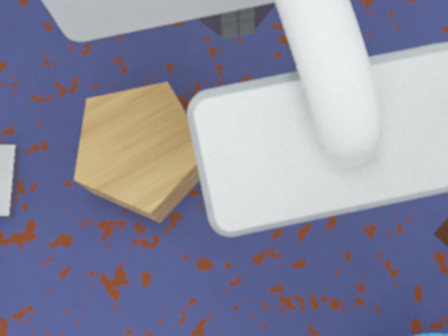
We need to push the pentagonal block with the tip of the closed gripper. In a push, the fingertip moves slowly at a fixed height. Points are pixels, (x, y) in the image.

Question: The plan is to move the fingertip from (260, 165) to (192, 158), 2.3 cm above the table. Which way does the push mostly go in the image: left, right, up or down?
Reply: left

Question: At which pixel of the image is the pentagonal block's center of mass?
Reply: (143, 152)

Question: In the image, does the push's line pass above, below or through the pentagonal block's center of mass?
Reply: Through it

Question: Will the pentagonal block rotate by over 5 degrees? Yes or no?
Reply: No
